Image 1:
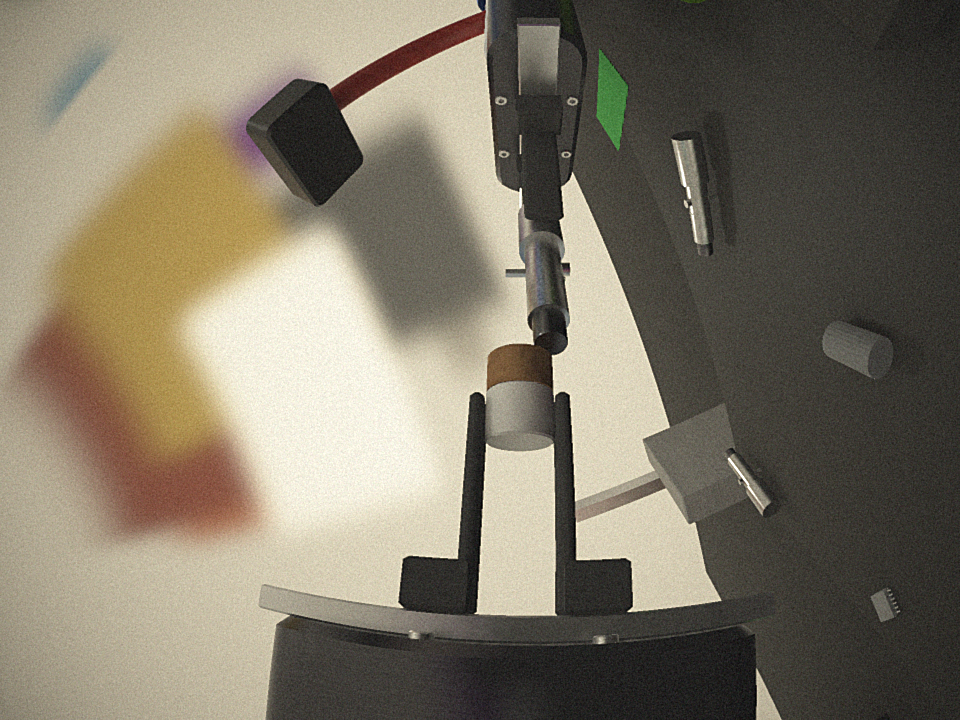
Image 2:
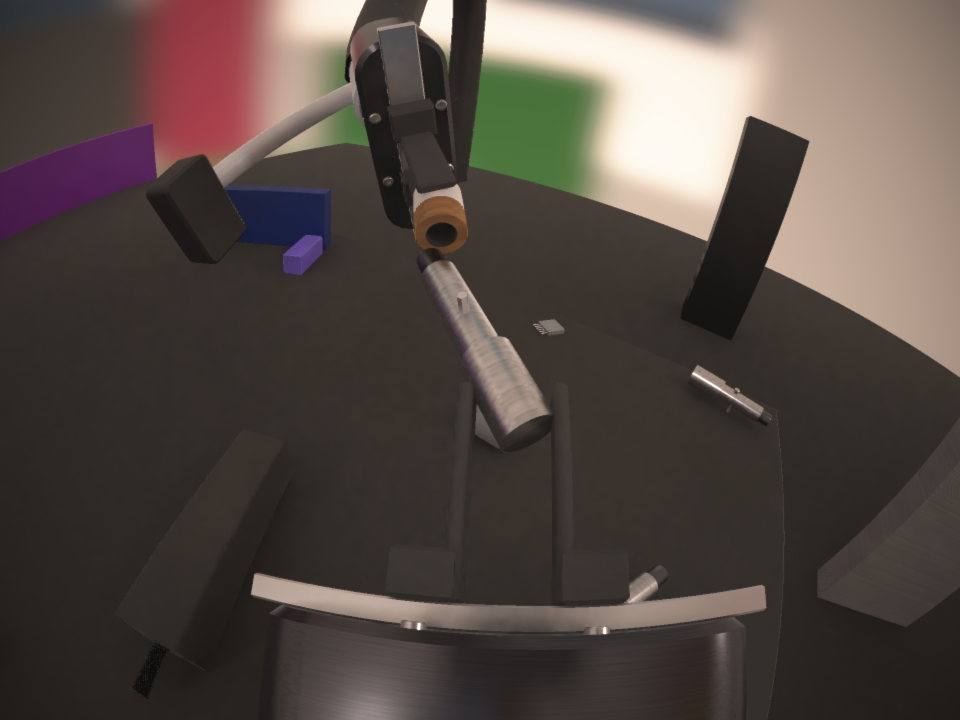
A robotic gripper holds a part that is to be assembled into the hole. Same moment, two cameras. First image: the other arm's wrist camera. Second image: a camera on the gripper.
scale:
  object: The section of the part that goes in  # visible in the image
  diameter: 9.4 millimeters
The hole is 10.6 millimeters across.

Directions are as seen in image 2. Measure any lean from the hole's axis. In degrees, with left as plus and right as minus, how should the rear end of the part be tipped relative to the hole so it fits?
+17°
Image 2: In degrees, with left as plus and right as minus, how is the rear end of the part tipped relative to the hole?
-17°
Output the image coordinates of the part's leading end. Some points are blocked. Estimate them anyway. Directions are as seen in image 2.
(429,258)
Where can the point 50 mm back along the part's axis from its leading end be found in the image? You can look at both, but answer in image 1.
(541,245)
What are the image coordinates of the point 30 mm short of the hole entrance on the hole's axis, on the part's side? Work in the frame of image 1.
(519,272)
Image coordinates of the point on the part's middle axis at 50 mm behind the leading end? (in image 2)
(491,367)
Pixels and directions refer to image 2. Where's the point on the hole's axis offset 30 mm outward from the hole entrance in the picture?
(449,300)
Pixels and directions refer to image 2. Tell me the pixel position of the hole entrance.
(441,235)
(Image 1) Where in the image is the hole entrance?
(519,358)
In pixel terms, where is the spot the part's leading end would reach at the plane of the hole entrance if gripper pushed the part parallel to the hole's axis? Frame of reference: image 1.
(551,348)
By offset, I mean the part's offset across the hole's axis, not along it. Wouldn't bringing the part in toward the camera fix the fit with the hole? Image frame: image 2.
Yes
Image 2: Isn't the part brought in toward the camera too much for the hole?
No
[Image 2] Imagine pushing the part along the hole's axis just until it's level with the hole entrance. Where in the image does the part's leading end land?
(428,255)
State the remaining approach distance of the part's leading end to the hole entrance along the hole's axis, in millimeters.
1.4 mm
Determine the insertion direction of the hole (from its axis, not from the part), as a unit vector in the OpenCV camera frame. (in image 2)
[-0.13, -0.81, 0.57]
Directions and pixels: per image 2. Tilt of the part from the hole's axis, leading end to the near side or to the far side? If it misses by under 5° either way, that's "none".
none
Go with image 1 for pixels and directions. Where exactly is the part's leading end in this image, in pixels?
(550,344)
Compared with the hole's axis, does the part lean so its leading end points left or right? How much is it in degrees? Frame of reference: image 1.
right, 1°
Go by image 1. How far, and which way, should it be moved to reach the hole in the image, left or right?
8.4 mm left
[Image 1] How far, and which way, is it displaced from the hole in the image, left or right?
8.4 mm right
